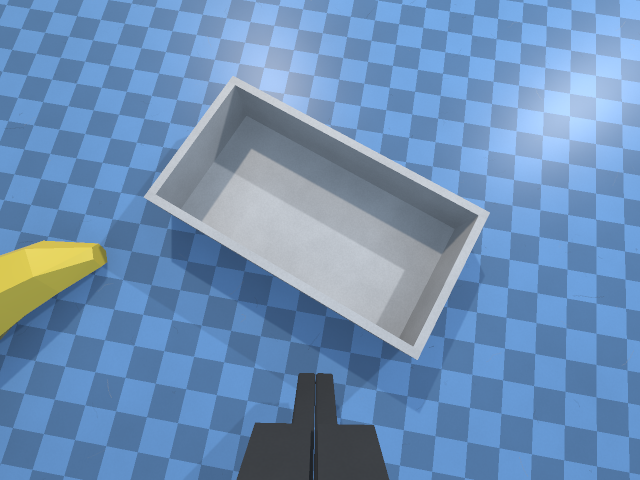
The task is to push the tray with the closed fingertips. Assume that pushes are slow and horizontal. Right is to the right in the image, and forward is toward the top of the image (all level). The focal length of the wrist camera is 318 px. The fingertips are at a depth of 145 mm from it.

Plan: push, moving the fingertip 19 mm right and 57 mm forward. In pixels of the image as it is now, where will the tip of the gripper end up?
[354, 258]

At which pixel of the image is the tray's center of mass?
[316, 216]

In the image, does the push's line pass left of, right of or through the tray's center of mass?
Right of it

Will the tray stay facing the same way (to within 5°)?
No
